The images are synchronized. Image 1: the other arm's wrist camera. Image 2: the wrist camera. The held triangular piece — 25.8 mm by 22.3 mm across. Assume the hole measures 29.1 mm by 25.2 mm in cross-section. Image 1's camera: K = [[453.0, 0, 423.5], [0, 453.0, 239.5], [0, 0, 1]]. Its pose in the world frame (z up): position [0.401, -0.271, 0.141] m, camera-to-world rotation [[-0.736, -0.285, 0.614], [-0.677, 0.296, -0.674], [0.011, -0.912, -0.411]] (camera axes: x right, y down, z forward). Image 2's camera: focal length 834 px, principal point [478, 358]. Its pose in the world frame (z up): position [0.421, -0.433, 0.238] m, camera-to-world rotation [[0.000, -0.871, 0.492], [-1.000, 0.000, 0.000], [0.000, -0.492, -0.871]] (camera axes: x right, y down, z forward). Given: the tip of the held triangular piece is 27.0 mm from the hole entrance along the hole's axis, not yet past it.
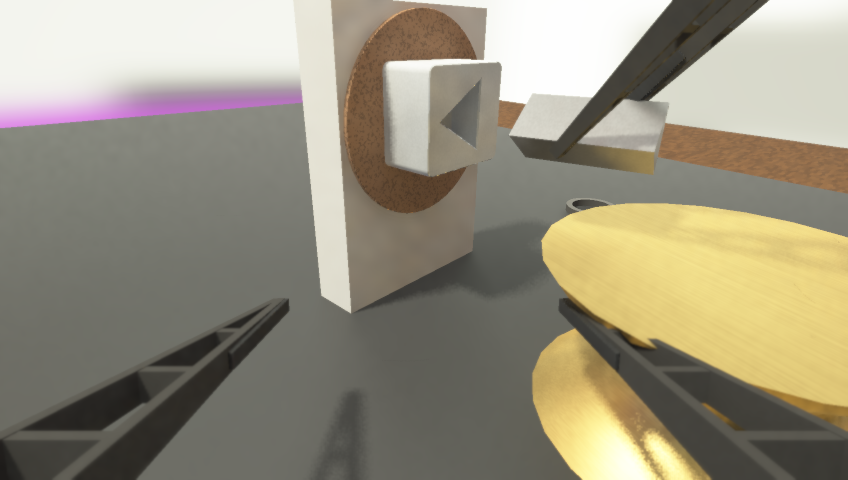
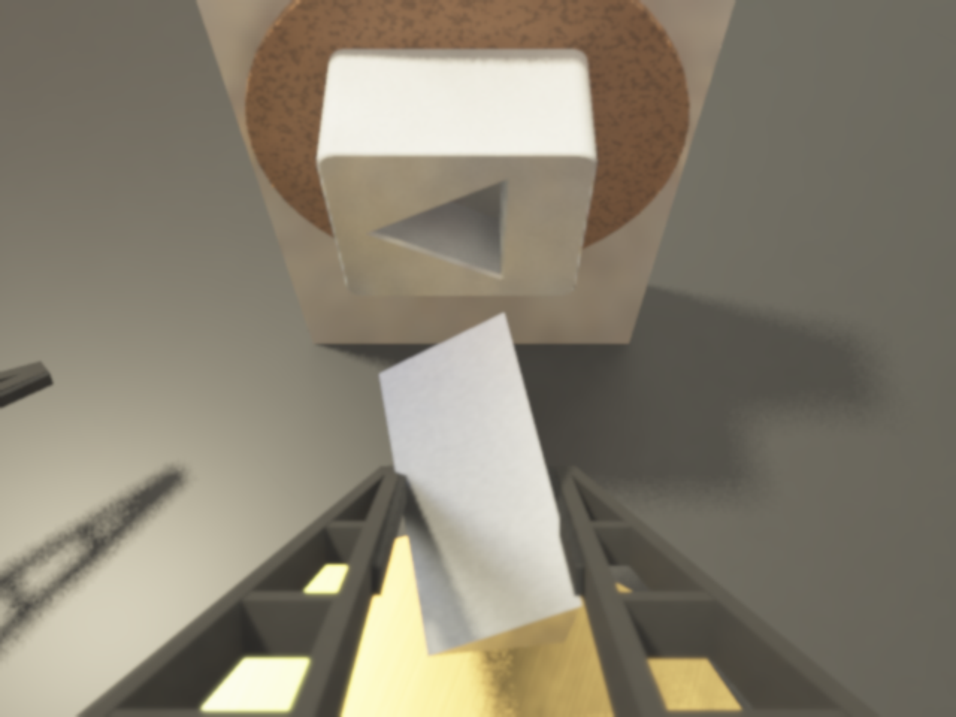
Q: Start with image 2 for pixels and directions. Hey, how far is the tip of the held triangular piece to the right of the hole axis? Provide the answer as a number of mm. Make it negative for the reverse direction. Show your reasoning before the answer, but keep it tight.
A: Leading end at [461, 358], hole at [459, 233]
Gap along the axis ≈ 27.0 mm
Pushed straight in, it lands at [462, 237]
Its miss has a component of 4.0 px to the right
Scale that way ≈ 5.15 px/mm
Offset = 4.0 / 5.15 = 0.8 mm
Answer: 0.8
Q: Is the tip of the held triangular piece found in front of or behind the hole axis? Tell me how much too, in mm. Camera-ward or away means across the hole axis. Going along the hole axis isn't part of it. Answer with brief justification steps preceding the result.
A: Image 2: leading end at [461, 358], hole at [459, 233]
Image 1: leading end at [522, 128], hole at [466, 117]
Let g be the gap along the axis, d the offset away from image 2's camera, and s the offset to the right in image 2
s ≈ 0.8 mm
In image 2 it looks 22.1 mm out along the axis: 0.79 g + 0.61 d = 22.1
In image 1 it looks 1.1 mm across the axis (down is positive): 0.99 d - 0.17 s = 1.1
Solving: g = 27.0 mm, d = 1.2 mm
Answer: 1.2 mm behind
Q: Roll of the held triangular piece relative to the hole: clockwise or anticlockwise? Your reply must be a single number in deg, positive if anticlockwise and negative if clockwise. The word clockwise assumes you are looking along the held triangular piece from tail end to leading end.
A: 0
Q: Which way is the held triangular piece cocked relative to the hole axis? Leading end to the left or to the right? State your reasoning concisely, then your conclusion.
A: Leading end at [461, 358]
30 mm back along its center line: [497, 517]
If it were straight, that would be at [459, 521]
The difference has a component of 37.8 px to the right
At about 6.2 px/mm, that's 37.8 / 6.2 = 6.1 mm
Its tail end leans asin(6.1 / 30) = 12° that way, so its leading end points to the left
Answer: Left
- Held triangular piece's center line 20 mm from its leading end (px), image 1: [573, 134]
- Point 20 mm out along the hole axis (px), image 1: [506, 123]
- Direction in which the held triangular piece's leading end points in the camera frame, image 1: [-0.86, -0.22, 0.46]
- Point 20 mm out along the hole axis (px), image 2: [457, 321]
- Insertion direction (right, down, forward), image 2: [0.00, -0.87, 0.49]
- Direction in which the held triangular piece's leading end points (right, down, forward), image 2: [-0.20, -0.85, 0.48]
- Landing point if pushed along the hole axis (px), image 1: [467, 120]
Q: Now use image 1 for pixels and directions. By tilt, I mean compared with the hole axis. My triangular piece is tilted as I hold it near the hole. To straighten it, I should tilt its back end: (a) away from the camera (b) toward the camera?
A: b
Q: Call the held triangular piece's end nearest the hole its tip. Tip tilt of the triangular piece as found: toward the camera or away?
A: As found, the tip is tilted 11° toward the camera.
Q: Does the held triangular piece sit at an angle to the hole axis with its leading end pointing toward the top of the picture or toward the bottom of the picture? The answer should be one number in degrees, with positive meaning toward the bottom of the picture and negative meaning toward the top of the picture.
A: 2
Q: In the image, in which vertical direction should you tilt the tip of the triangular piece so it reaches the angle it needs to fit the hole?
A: Up
